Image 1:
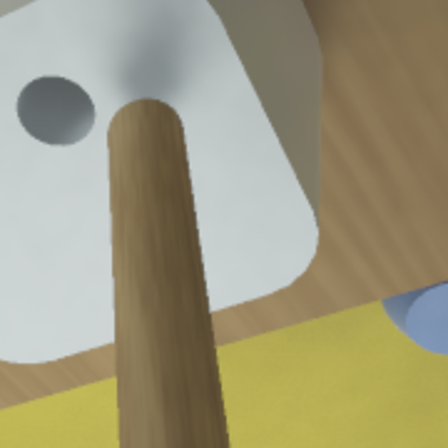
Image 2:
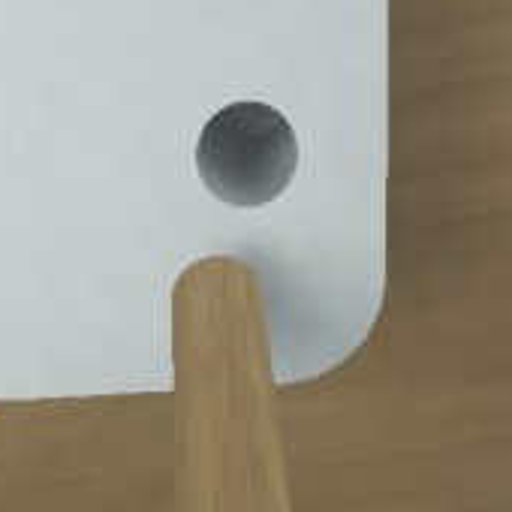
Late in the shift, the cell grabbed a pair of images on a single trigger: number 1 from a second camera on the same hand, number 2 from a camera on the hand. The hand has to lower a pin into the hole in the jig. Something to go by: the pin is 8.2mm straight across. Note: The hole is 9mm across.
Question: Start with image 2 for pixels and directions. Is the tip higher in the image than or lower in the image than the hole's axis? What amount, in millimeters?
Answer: 10.8 mm lower
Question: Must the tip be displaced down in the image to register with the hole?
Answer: no
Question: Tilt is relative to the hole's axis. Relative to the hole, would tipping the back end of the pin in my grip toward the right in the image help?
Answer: No
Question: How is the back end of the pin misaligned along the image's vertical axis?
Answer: Tilted down
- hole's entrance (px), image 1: [55, 111]
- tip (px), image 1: [145, 135]
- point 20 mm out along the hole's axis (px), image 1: [24, 223]
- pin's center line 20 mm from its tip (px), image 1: [154, 234]
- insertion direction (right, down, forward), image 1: [0.15, -0.76, 0.63]
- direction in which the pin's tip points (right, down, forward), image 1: [0.00, -0.68, 0.73]
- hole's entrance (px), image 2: [246, 155]
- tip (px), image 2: [217, 299]
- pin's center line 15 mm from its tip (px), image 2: [223, 387]
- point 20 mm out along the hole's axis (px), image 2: [246, 208]
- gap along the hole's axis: 6.7 mm
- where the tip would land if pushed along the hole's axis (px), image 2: [218, 278]
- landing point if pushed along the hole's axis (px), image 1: [152, 99]
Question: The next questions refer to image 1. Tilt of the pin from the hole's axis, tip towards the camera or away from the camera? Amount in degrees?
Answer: 9.3° away
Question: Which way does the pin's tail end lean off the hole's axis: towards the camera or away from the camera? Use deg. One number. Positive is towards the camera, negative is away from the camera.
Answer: 9.3
